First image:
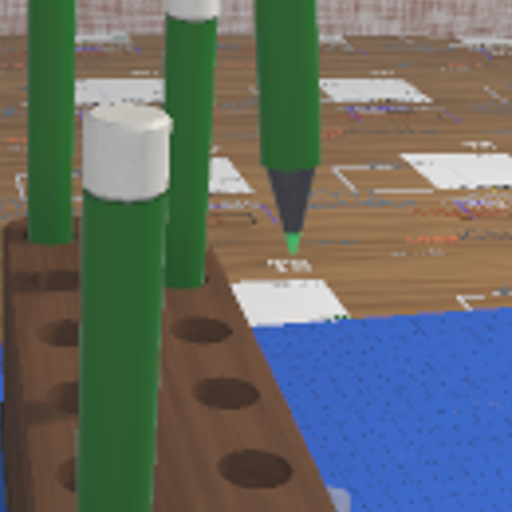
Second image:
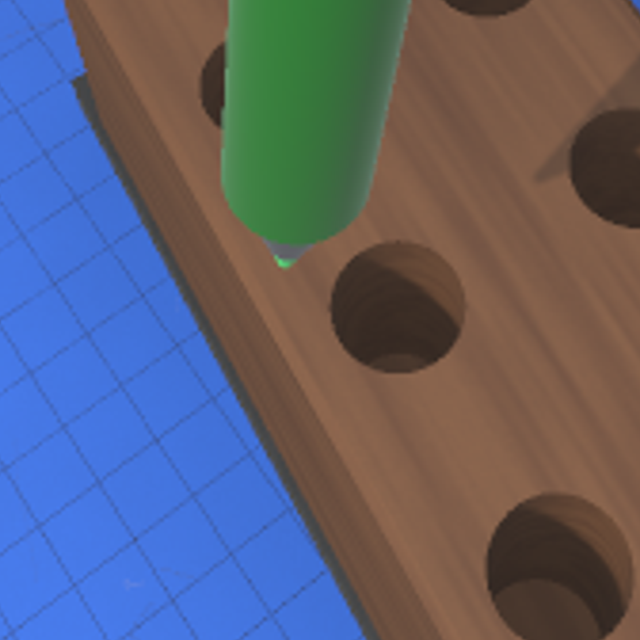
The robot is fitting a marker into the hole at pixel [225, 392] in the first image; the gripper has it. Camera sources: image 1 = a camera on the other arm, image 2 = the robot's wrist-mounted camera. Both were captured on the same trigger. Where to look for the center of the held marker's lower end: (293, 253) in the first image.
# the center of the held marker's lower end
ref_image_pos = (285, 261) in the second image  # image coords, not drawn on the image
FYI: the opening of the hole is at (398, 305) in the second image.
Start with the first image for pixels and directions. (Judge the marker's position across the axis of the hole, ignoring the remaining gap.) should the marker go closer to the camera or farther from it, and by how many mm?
closer to the camera, 4.7 mm
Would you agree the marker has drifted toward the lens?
No
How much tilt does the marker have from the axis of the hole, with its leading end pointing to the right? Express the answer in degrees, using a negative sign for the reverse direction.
5.7
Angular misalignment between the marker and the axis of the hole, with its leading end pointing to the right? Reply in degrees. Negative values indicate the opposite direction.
5.7
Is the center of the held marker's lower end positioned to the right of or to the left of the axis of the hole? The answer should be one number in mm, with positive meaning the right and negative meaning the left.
13.1
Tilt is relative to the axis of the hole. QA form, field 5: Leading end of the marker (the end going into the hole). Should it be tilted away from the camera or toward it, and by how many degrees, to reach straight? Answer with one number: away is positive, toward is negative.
2.2°
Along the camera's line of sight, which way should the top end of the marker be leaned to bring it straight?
Toward the camera
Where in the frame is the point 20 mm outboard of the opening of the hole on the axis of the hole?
(230, 316)
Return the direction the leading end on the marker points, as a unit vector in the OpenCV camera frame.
[0.08, 0.93, 0.37]
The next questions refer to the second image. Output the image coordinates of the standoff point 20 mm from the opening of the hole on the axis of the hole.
(396, 240)
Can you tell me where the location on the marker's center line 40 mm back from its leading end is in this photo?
(308, 81)
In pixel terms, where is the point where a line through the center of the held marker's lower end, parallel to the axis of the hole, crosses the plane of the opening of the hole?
(302, 375)
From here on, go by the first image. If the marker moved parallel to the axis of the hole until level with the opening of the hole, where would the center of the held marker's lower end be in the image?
(280, 388)
